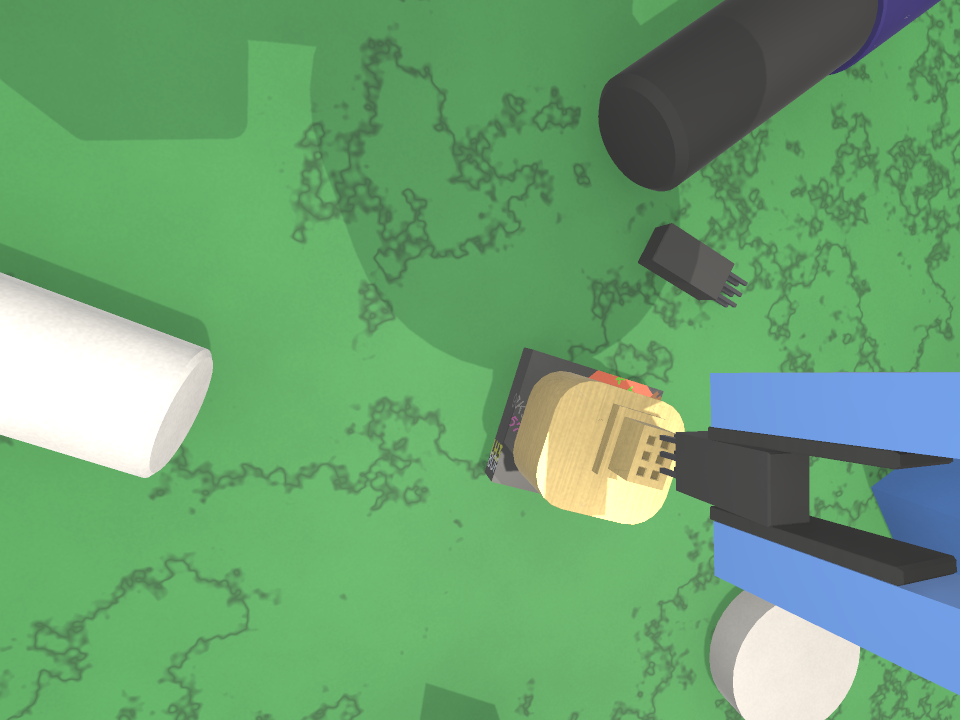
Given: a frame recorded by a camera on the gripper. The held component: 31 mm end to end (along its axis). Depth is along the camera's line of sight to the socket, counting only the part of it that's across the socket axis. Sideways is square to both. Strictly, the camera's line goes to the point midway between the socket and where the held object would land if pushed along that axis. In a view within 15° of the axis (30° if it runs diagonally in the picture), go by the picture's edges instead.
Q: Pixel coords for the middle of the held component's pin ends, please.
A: (668, 453)

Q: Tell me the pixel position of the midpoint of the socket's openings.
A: (653, 458)

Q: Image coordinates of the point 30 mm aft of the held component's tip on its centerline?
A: (785, 486)

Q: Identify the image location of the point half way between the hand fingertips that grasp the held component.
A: (731, 470)

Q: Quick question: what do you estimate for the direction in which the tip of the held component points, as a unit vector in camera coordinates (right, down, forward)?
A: [-0.25, 0.00, 0.97]

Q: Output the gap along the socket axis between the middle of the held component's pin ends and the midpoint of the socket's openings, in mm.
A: 1 mm

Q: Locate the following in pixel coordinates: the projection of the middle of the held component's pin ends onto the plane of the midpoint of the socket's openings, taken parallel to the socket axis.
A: (667, 452)

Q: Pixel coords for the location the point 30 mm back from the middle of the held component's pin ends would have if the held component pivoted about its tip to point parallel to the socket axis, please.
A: (779, 506)

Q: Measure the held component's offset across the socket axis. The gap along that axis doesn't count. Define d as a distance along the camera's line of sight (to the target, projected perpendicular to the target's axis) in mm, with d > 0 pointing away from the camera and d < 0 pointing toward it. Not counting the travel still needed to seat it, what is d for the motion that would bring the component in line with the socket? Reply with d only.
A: -2

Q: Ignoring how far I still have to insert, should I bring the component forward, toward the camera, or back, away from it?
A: I should bring it forward.

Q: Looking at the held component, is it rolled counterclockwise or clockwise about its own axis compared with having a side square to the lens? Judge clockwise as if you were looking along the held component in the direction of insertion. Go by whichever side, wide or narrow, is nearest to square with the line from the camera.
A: counterclockwise

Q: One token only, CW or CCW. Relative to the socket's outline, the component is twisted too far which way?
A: CCW

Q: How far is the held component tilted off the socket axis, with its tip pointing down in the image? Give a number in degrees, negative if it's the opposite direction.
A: +6

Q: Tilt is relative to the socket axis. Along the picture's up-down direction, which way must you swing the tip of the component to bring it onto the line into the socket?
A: Upward

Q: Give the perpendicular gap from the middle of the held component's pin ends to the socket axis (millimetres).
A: 3 mm
